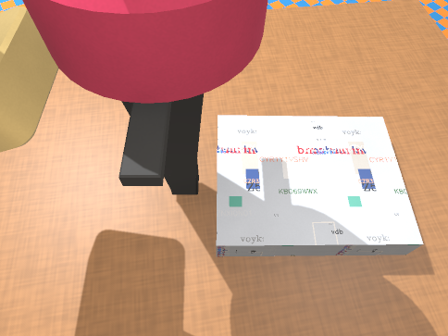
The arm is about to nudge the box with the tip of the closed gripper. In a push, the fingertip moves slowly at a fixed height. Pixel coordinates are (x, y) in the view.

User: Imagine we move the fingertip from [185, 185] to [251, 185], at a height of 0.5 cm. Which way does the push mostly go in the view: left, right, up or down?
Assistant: right

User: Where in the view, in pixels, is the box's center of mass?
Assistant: [306, 181]

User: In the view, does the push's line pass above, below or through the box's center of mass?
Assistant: Through it

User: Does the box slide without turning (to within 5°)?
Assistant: Yes.
